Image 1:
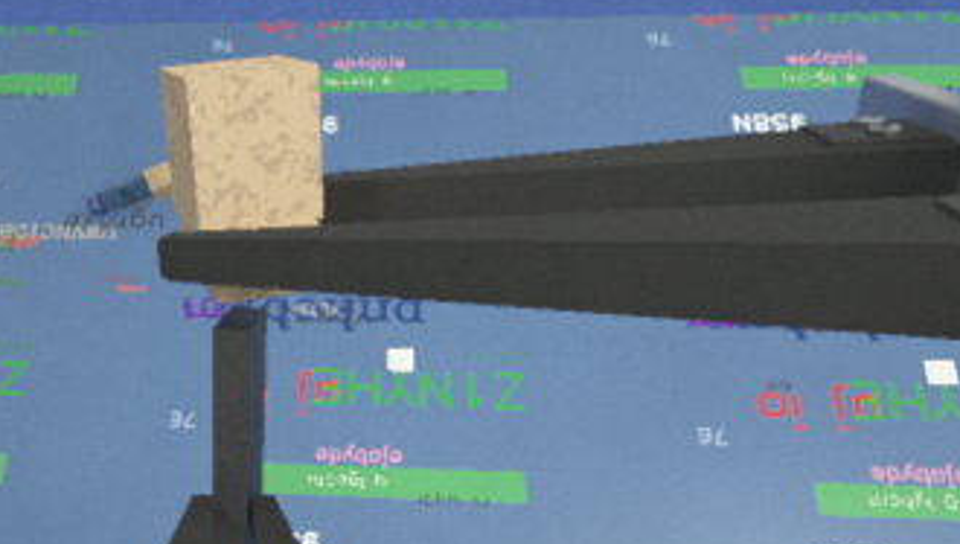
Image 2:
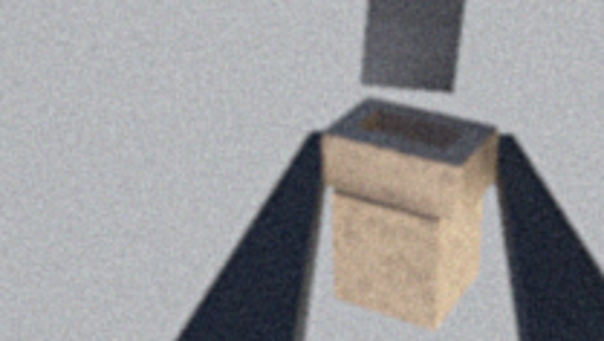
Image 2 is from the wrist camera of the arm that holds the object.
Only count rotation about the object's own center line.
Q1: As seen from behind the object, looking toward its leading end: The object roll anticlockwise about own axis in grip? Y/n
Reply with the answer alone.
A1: Yes
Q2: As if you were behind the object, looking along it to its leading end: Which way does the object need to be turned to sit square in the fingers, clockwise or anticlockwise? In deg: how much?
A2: Clockwise, 27°
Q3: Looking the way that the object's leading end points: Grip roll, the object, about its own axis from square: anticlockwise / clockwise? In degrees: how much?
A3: Anticlockwise, 27°
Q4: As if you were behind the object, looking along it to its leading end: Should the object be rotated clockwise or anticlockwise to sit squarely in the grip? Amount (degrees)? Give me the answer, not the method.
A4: Clockwise, 27°
